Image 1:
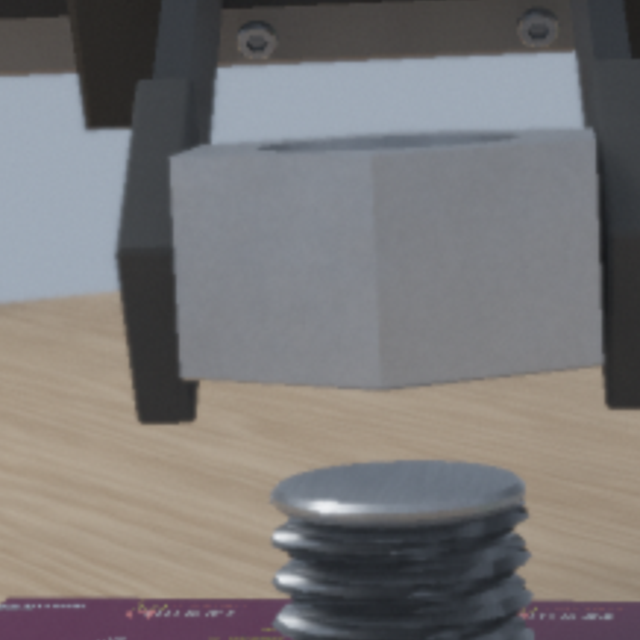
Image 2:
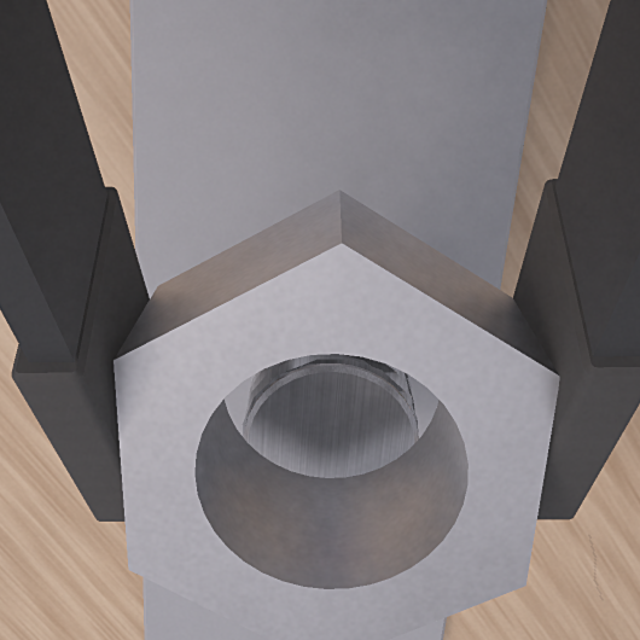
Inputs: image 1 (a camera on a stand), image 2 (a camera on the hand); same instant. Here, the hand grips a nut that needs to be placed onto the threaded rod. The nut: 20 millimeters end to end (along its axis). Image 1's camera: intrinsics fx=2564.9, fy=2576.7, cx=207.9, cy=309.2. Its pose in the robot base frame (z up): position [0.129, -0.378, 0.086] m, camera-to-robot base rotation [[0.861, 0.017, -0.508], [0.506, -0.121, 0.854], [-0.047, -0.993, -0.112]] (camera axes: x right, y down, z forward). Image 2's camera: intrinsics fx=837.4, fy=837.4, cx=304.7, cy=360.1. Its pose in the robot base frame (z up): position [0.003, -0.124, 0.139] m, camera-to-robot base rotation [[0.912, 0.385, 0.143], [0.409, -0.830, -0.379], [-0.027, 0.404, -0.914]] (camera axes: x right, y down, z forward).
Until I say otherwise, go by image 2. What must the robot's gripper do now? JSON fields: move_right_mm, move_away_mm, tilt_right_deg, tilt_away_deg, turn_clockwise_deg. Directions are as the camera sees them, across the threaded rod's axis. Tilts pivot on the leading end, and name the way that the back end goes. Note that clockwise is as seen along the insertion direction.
{"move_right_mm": 0.0, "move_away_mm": 13.7, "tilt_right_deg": 0, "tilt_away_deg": 0, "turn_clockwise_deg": 0}

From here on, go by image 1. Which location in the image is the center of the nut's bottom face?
(397, 357)

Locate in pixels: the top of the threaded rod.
(397, 481)

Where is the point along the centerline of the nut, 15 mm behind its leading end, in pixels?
(390, 199)

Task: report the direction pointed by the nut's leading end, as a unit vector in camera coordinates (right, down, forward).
[0.05, 0.99, 0.11]

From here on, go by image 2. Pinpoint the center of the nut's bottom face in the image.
(331, 383)

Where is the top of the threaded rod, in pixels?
(331, 447)

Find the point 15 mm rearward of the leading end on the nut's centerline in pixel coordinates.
(331, 449)

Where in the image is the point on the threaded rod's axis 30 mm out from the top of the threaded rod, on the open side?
(331, 600)

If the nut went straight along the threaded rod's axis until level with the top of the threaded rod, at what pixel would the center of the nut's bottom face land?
(331, 351)

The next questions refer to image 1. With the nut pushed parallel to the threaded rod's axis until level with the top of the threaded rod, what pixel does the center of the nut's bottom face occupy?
(400, 455)

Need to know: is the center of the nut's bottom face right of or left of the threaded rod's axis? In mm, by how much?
0.4 mm right
